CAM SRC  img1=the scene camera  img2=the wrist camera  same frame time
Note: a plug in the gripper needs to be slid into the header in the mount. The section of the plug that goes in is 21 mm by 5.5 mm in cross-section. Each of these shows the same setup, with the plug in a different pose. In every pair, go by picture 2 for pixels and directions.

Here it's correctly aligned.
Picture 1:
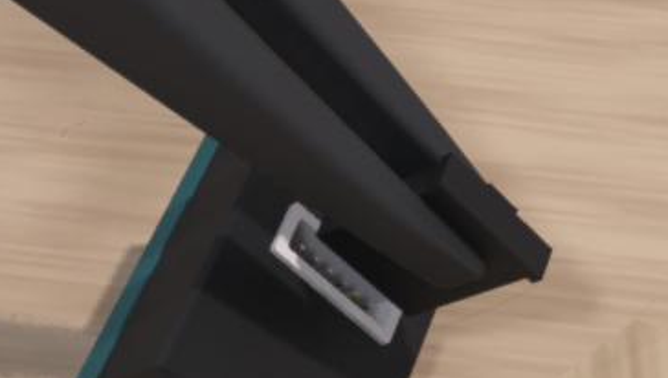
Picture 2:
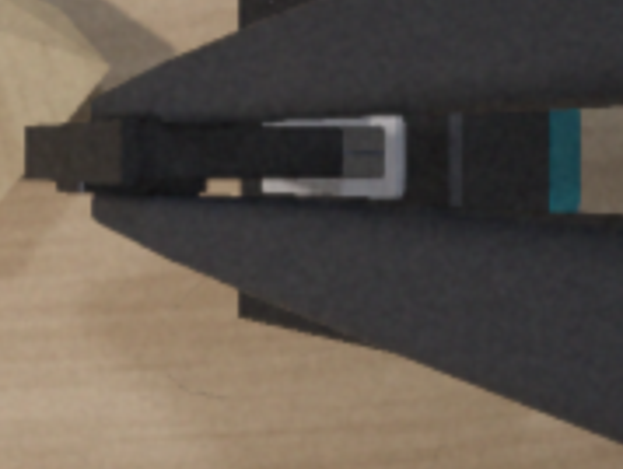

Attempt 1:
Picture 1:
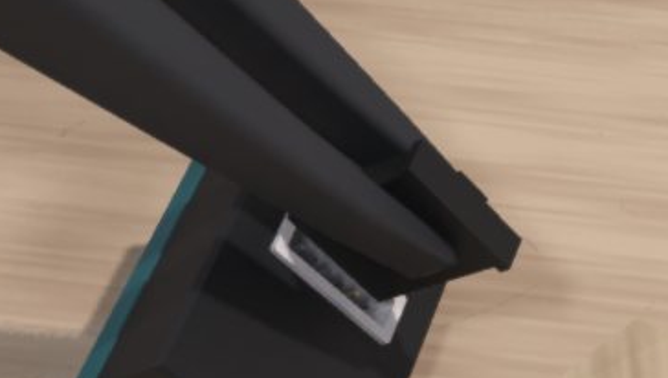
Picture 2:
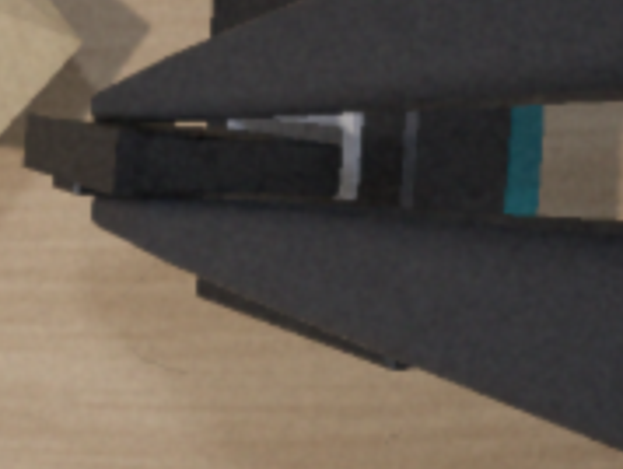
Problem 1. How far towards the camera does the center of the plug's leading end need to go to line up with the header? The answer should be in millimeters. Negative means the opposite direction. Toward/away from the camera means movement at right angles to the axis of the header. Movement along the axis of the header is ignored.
-3.6

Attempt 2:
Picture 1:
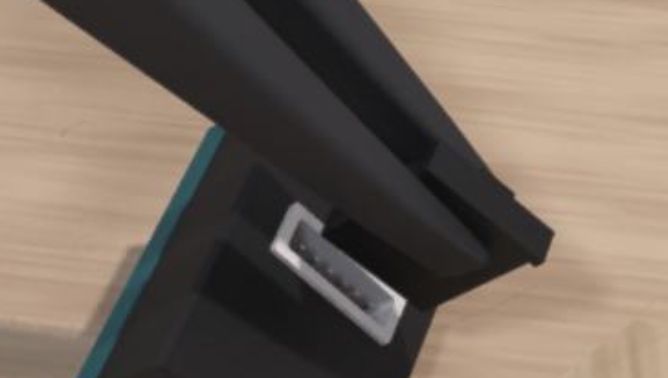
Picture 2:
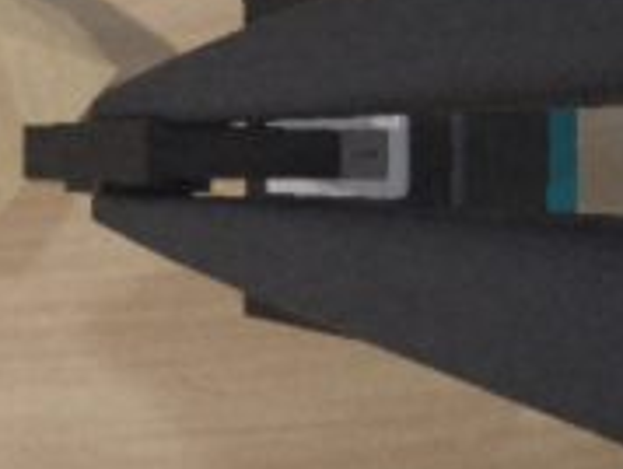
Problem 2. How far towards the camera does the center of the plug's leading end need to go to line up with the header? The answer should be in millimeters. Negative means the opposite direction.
0.2

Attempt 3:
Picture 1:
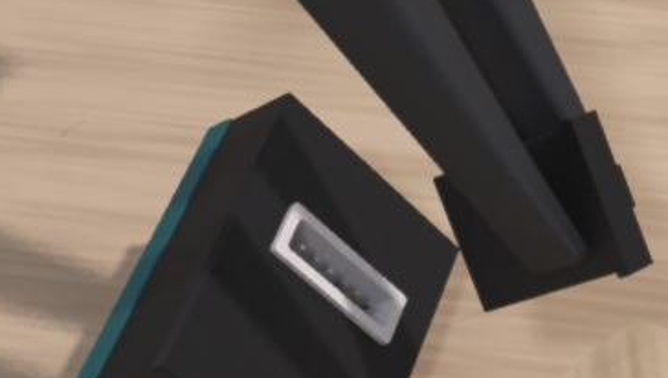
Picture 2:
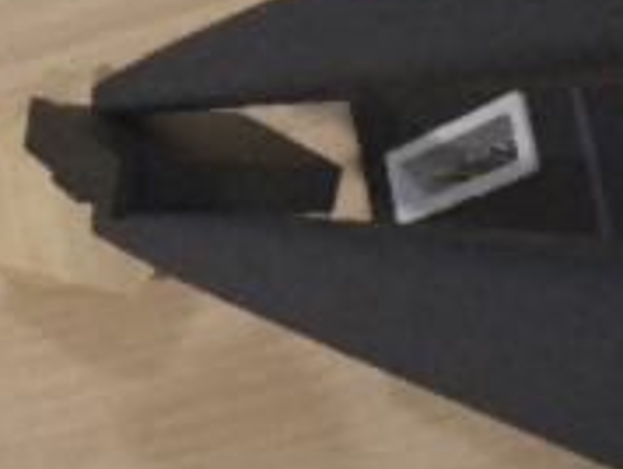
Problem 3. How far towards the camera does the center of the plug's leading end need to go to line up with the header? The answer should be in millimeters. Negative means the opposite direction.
2.0

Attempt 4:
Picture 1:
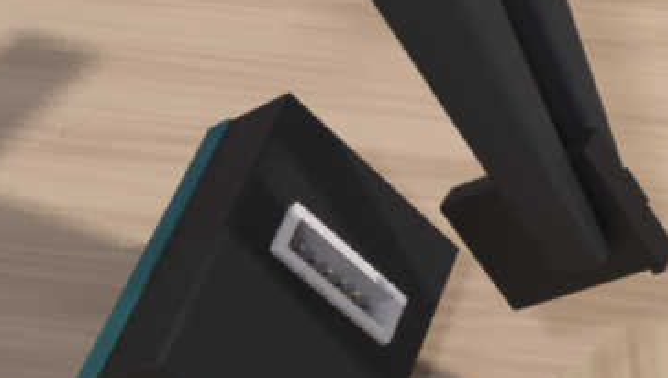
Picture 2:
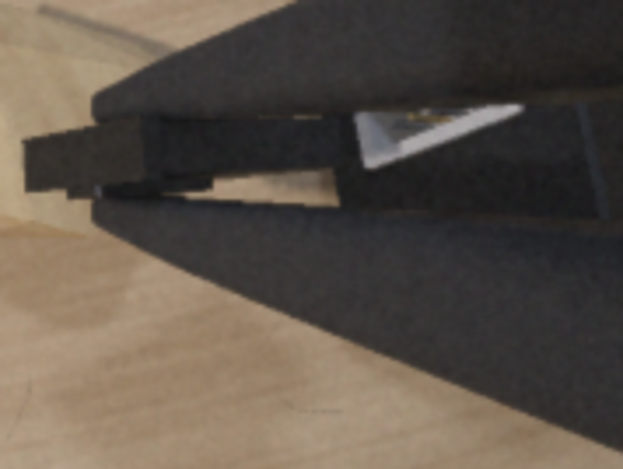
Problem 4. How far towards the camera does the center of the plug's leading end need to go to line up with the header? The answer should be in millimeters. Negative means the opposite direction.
6.1

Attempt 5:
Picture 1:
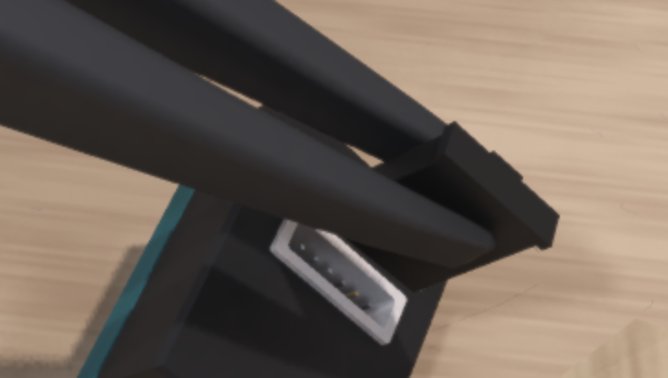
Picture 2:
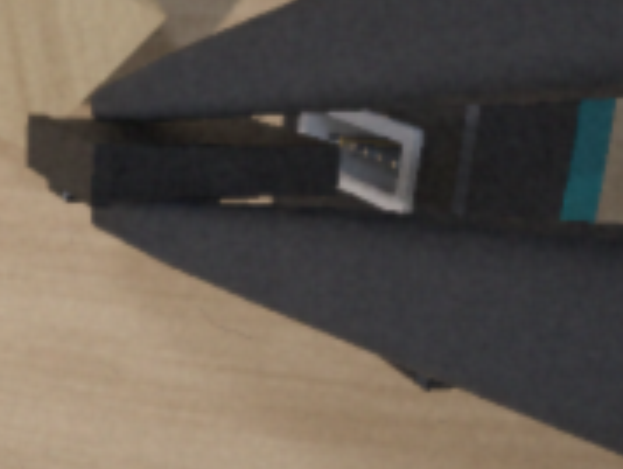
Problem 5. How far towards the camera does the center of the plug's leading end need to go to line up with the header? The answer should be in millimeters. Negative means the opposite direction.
-3.8
